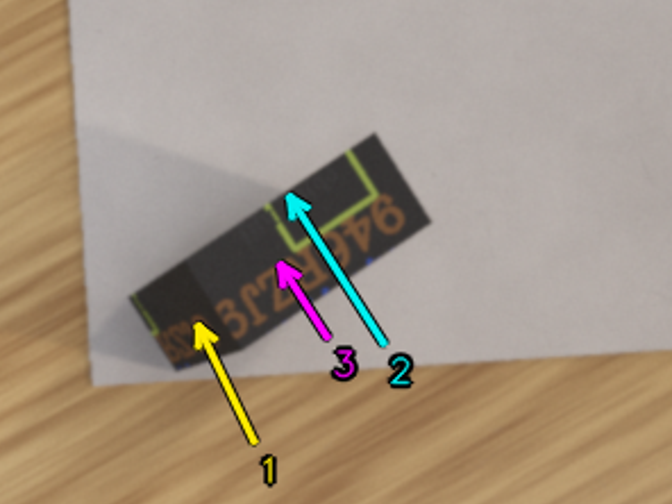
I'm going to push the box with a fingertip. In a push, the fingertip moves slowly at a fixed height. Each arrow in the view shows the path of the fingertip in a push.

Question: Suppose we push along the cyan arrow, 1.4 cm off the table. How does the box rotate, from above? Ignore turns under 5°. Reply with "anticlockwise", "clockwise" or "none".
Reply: anticlockwise
